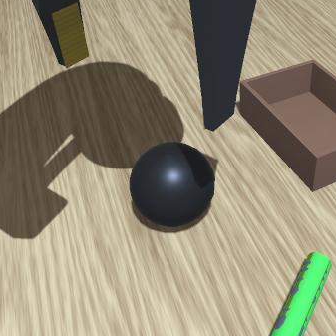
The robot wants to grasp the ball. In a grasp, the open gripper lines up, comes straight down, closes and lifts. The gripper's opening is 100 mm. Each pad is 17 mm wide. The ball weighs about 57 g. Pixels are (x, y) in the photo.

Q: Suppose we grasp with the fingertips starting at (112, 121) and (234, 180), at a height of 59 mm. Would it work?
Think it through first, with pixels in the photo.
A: Way in: clear.
Between the pads: nothing. They close 3 mm short of it.
Answer: No.
